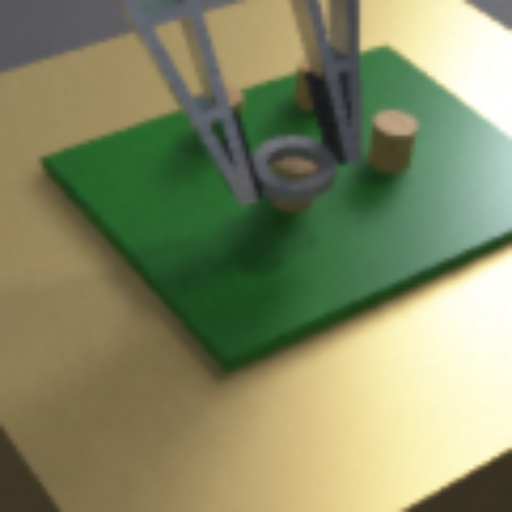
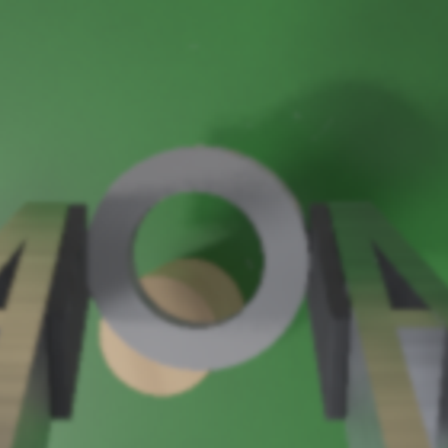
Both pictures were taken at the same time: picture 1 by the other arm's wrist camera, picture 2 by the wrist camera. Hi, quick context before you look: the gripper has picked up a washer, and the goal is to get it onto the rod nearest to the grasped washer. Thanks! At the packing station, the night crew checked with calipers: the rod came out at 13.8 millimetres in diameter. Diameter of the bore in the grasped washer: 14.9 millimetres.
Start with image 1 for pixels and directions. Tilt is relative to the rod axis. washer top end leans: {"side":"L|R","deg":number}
{"side":"L","deg":5}
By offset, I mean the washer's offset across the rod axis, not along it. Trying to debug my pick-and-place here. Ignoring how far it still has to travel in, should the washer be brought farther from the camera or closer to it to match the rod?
Farther
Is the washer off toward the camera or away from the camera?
toward the camera
